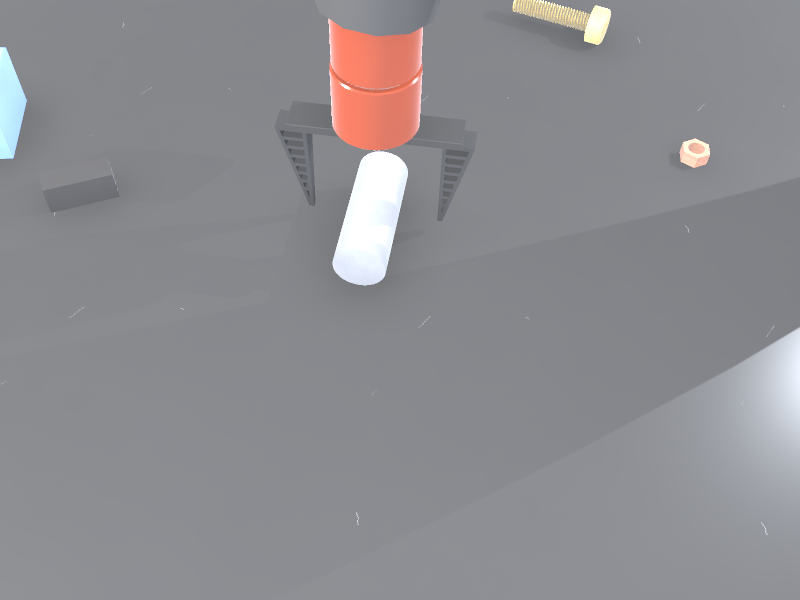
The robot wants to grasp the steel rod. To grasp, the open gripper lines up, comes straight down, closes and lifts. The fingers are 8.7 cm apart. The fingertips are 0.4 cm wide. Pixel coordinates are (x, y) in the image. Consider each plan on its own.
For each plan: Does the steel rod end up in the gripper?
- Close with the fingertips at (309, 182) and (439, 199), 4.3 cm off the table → No
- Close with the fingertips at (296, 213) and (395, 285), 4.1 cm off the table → No
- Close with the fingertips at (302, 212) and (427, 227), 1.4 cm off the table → Yes
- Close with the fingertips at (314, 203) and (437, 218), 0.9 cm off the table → Yes
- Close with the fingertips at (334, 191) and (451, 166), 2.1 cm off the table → No
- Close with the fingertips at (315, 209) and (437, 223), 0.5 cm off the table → Yes
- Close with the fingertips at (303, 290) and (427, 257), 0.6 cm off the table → No
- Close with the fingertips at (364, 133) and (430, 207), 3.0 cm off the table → No
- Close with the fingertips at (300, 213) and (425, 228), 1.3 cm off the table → Yes
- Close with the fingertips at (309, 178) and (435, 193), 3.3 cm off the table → No
